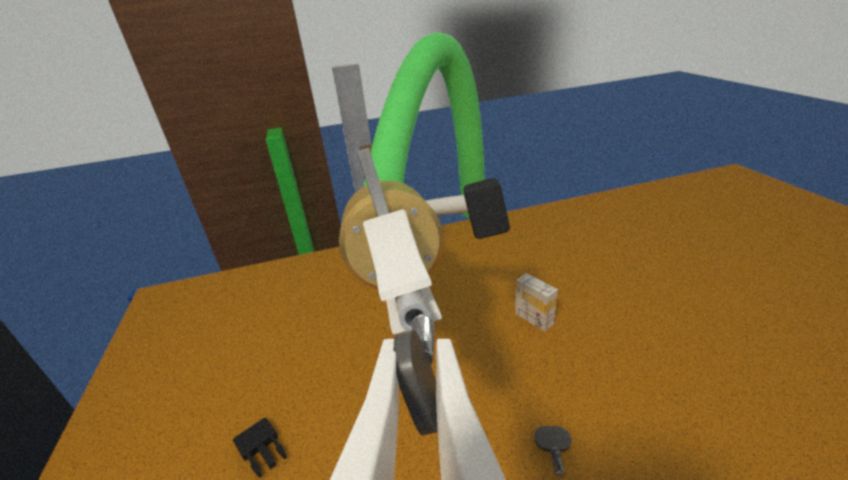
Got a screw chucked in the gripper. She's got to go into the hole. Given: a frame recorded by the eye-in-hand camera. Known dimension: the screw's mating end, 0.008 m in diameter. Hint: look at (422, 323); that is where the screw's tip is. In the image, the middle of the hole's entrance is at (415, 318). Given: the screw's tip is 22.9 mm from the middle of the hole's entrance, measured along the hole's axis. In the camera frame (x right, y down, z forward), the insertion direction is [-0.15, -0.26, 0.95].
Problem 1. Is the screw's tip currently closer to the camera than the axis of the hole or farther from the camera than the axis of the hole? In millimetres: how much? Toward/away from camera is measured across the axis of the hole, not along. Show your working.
Tip at (422, 323), hole at (415, 318)
Gap along the axis ≈ 22.9 mm
Pushed straight in, it lands at (414, 298)
Its miss has a component of 19.1 px closer to the camera
Scale that way ≈ 2.24 px/mm
Offset = 19.1 / 2.24 = 8.5 mm
Final answer: 8.5 mm closer
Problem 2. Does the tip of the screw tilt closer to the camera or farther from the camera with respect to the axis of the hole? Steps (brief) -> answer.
Tip at (422, 323)
30 mm back along its center line: (419, 380)
If it were straight, that would be at (438, 370)
The difference has a component of 4.2 px farther from the camera
At about 3.03 px/mm, that's 4.2 / 3.03 = 1.4 mm
Its tail end leans asin(1.4 / 30) = 3° that way, so its tip points closer to the camera
Final answer: Closer
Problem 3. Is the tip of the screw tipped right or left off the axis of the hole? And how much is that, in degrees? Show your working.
Tip at (422, 323)
30 mm back along its center line: (419, 380)
If it were straight, that would be at (438, 370)
The difference has a component of 20.9 px left
At about 3.51 px/mm, that's 20.9 / 3.51 = 6.0 mm
Its tail end leans asin(6.0 / 30) = 12° that way, so its tip points right
Final answer: 12° right
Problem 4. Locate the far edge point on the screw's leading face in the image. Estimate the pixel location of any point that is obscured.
(425, 332)
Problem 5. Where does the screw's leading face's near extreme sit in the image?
(420, 314)
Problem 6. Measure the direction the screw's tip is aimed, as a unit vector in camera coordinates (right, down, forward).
[0.03, -0.36, 0.93]
